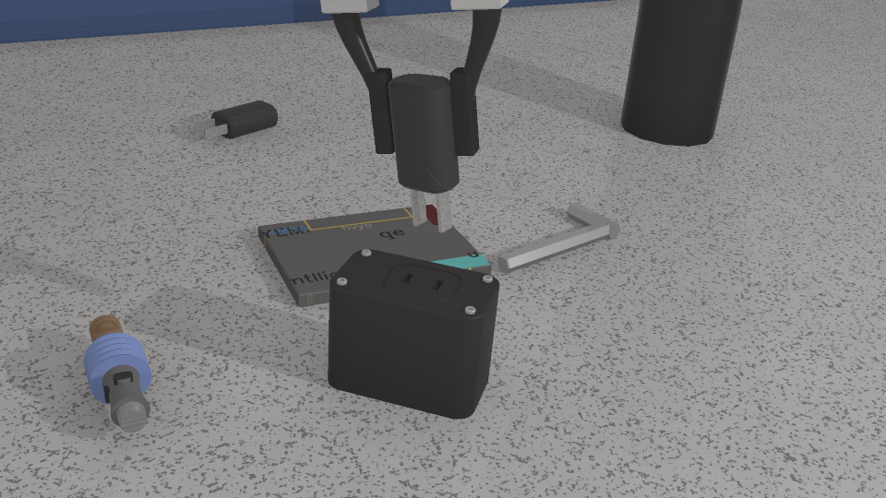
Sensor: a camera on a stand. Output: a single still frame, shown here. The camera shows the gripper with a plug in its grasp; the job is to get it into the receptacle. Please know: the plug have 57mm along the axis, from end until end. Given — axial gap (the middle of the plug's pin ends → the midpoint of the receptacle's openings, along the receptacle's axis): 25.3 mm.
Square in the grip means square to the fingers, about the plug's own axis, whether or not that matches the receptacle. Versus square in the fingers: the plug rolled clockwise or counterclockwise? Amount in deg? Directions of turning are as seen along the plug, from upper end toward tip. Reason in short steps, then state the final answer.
Across its tip, its midline runs from (418,223) to (447,230)
Square in the fingers, that would run from (415,226) to (450,228)
So it's rolled about 22° clockwise
=> Clockwise, 22°
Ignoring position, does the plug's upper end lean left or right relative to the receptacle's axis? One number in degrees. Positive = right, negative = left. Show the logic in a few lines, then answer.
Tip at (432,227)
50 mm back along its center line: (421,99)
If it were straight, that would be at (442,101)
The difference has a component of 21.5 px left
At about 2.8 px/mm, that's 21.5 / 2.8 = 7.7 mm
Its upper end leans asin(7.7 / 50) = 9° that way, so its tip points right
=> -9
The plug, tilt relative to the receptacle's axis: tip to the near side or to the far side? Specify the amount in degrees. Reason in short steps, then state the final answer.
If it were straight, the plug would be seen about 64° from end-on
It's seen about 67° from end-on
Its upper end leans 67 - 64 = 3° to the far side, so its tip points to the near side
=> Near side, 3°
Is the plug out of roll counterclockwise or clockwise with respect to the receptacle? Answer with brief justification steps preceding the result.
Across its tip, its midline runs from (418,223) to (447,230)
Matched to the receptacle, that would run from (415,226) to (450,228)
So it's rolled about 22° clockwise
=> Clockwise
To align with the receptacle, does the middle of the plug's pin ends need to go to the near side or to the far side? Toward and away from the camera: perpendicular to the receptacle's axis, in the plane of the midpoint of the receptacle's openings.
Far side
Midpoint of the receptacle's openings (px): (422,281)
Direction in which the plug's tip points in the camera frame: [0.08, 0.91, 0.42]
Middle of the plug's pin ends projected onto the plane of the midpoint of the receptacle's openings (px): (428,284)
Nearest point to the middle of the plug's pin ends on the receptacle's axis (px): (426,224)
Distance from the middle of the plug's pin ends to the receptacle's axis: 3.2 mm
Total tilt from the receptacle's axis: 9°
